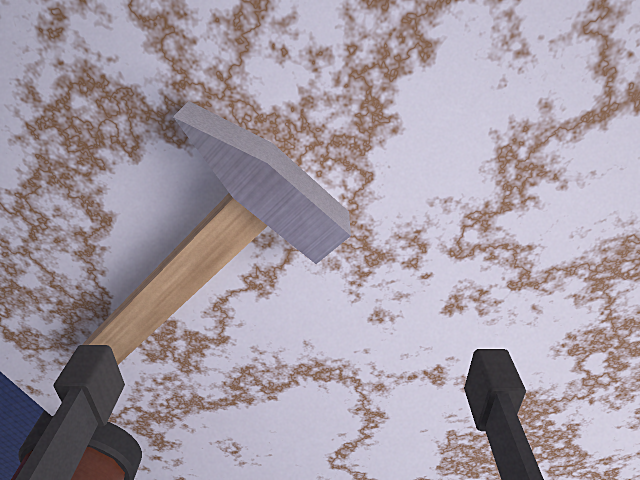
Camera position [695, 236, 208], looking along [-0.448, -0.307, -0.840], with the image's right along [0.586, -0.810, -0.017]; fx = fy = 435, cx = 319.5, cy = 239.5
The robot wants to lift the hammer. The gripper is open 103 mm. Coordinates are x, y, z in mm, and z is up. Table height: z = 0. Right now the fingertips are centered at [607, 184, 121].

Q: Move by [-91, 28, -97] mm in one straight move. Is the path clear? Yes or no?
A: Yes
